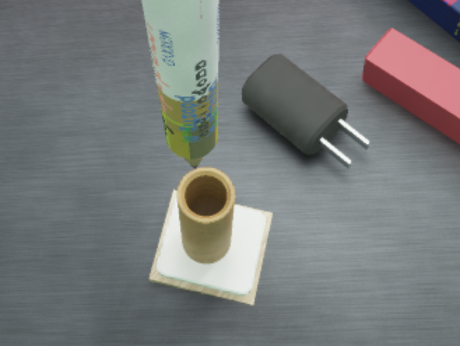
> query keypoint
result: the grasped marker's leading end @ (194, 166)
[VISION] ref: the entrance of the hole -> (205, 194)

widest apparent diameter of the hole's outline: 43 px
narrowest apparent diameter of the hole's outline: 41 px
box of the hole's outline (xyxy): [184, 174, 227, 215]
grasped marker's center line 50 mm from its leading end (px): (189, 105)
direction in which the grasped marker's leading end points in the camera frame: [0.02, 0.43, 0.90]
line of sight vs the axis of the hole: 19°
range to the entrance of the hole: 28.5 cm
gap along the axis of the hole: 39.6 mm
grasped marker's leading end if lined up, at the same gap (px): (205, 153)
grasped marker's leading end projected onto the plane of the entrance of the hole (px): (196, 205)

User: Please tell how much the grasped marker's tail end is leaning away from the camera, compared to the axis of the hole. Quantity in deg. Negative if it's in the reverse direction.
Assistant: -3

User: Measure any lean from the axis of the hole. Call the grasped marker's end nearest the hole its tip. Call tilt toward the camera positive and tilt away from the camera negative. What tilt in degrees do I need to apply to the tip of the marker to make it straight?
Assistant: +3°

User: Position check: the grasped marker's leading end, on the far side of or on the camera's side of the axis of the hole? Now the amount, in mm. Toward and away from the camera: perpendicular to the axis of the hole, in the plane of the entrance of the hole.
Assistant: camera's side, 4.3 mm

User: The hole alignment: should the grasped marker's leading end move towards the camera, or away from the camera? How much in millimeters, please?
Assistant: away, 4.3 mm
